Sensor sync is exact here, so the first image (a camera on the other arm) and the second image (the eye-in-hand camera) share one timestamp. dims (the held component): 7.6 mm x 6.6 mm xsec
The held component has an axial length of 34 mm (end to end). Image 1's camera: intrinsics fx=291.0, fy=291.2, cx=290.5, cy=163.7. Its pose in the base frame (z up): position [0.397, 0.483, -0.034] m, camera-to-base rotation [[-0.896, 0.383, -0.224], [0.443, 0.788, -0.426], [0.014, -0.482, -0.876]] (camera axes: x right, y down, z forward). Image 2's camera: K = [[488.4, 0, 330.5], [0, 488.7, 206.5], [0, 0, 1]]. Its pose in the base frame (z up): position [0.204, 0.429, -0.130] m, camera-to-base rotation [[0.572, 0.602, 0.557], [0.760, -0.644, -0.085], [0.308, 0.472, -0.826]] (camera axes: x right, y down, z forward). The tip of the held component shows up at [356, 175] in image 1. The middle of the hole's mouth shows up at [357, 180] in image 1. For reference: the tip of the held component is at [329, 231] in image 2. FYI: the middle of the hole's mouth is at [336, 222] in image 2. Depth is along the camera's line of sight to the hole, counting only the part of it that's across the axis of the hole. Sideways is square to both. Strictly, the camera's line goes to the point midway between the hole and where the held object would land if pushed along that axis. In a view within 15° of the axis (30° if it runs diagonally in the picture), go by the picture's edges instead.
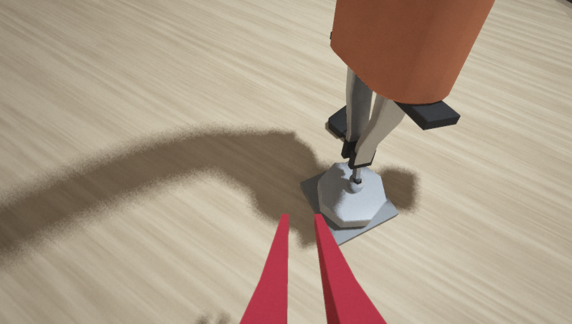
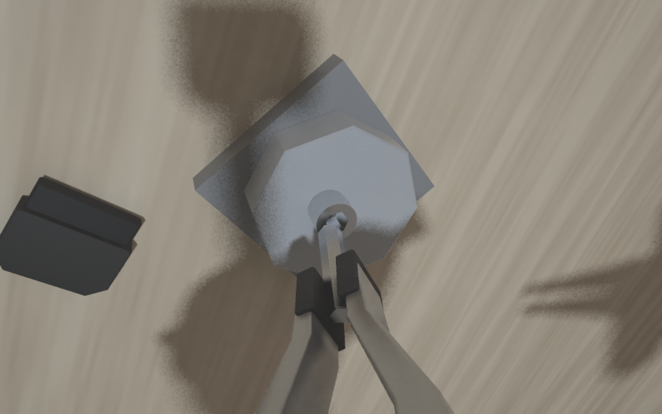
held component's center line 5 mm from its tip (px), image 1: [356, 172]
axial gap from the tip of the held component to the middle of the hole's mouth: 1.8 mm
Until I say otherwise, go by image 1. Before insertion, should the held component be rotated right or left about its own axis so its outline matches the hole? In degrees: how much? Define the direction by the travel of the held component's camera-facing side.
right, 7°
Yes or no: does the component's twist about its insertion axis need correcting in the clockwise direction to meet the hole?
No
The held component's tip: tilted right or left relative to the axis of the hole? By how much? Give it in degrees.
right, 12°
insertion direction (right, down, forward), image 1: [-0.01, 0.48, 0.88]
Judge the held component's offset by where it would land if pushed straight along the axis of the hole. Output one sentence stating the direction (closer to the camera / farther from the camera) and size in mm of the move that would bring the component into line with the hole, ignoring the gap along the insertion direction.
Move it 2.3 mm closer to the camera.
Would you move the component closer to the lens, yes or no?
Yes
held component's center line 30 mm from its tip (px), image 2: [340, 304]
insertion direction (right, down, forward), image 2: [-0.31, -0.47, 0.83]
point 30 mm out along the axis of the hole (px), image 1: [365, 163]
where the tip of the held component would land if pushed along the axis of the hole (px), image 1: [355, 176]
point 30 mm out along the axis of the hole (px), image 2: [372, 278]
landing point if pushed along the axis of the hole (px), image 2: [328, 229]
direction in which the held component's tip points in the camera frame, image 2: [-0.09, -0.62, 0.78]
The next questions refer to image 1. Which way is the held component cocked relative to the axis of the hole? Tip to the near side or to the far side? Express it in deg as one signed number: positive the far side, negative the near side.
-9
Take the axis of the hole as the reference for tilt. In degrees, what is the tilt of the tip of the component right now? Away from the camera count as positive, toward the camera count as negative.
-9°
